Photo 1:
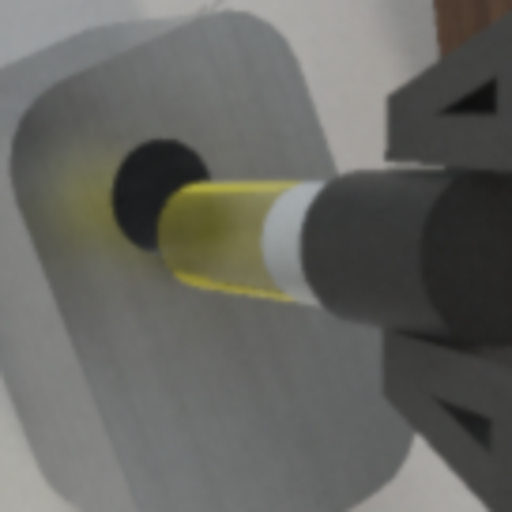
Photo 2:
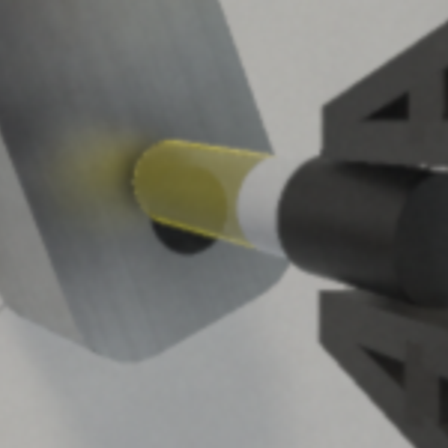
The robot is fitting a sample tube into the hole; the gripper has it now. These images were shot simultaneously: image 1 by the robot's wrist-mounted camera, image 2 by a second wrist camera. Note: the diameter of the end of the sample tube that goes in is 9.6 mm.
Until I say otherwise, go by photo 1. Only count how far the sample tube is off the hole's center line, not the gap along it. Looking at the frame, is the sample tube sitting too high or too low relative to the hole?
Too low
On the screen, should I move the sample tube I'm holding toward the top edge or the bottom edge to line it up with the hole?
top
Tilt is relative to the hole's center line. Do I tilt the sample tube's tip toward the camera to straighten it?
Yes.
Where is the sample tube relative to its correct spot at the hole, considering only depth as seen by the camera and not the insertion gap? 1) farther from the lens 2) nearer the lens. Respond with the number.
1
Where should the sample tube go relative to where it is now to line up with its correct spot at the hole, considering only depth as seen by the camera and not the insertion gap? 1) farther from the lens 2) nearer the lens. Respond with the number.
2
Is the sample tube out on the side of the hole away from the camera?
Yes
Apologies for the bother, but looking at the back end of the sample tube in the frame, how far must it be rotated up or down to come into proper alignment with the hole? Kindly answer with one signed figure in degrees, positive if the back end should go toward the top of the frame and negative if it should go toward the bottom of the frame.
-3°
